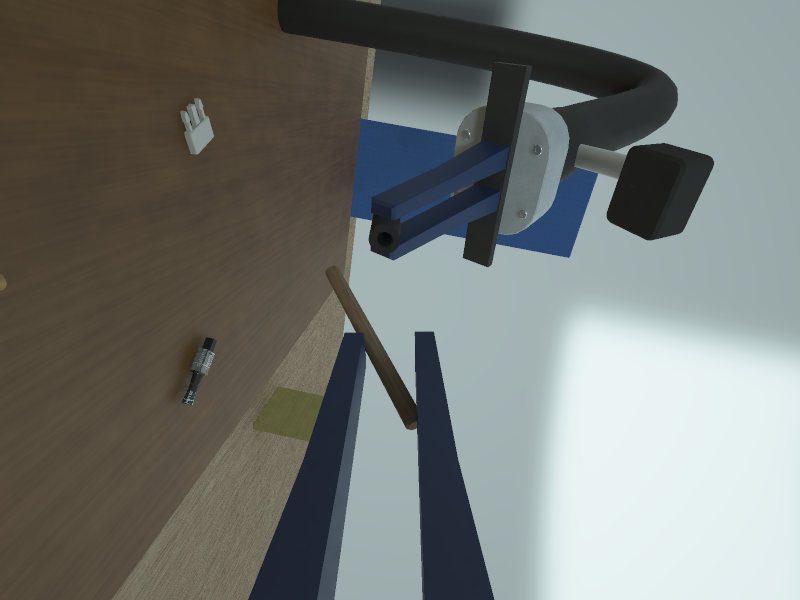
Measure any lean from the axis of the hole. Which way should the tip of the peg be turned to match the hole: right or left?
Right
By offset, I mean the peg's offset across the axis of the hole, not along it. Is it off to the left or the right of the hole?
left
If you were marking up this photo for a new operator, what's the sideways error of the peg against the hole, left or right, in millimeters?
Left, 15 mm
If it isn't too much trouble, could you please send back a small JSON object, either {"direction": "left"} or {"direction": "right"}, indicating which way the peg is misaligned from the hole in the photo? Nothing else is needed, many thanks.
{"direction": "left"}
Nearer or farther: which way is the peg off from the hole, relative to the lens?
Farther
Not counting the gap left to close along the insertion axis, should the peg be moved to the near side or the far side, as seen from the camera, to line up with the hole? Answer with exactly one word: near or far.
near
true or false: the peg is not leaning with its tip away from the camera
true
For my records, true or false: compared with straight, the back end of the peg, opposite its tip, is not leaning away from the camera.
False
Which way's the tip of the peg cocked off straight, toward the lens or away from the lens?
Toward
